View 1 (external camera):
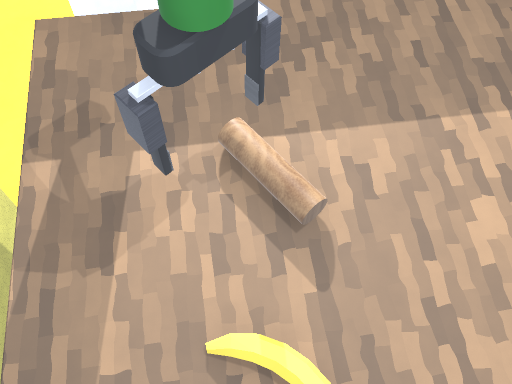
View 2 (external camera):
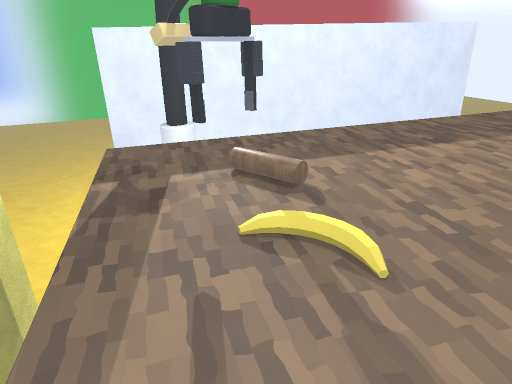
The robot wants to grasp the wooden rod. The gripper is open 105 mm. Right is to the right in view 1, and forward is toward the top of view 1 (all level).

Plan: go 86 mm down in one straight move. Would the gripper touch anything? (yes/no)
yes
